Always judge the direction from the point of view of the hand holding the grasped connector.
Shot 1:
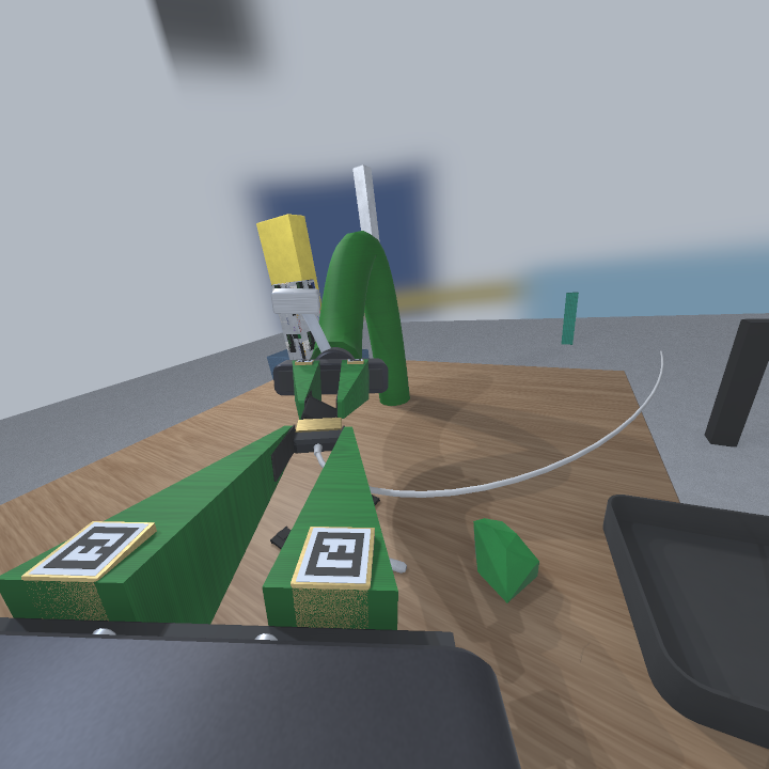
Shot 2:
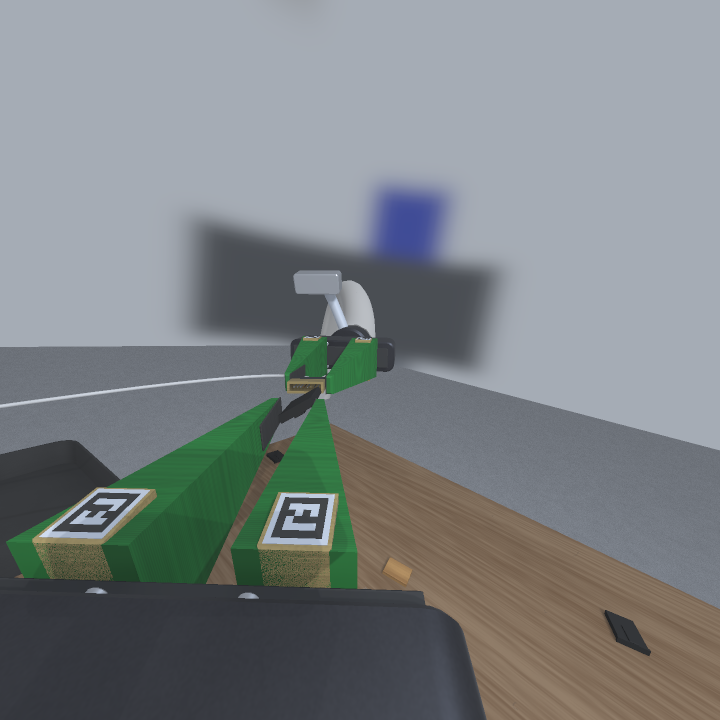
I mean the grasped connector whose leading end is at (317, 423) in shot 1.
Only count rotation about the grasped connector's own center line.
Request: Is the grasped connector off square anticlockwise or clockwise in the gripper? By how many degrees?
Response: 31 degrees anticlockwise
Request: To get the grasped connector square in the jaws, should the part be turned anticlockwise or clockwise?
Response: clockwise
